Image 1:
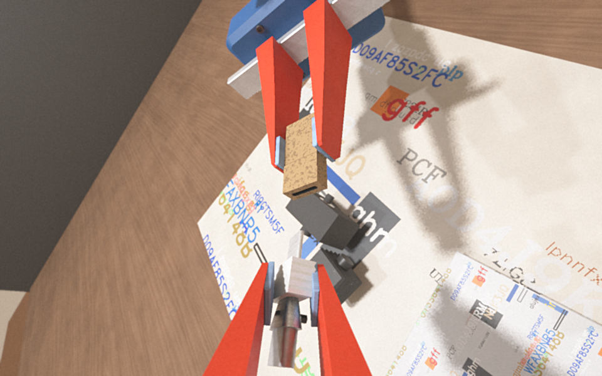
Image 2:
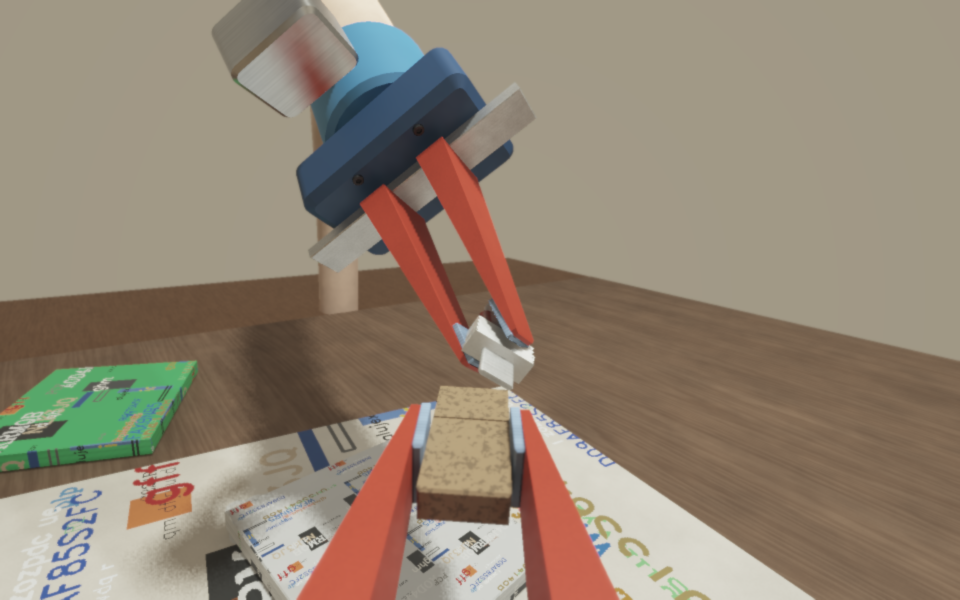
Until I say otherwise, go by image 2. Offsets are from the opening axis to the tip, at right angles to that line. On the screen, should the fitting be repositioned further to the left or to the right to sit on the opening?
It should be repositioned further to the left.

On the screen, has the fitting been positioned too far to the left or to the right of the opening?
It has been positioned too far to the right.

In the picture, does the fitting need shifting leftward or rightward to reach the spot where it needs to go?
It needs shifting leftward.

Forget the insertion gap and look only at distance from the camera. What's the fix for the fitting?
Move it toward the camera.

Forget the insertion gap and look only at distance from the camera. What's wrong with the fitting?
Too far from the camera.

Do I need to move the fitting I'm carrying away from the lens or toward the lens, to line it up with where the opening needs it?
I need to move it toward the lens.

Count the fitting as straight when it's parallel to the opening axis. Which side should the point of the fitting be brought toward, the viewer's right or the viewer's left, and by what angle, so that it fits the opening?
The viewer's right, 2°

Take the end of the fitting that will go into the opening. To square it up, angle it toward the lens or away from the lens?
Toward the lens

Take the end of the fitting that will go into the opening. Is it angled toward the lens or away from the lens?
Away from the lens
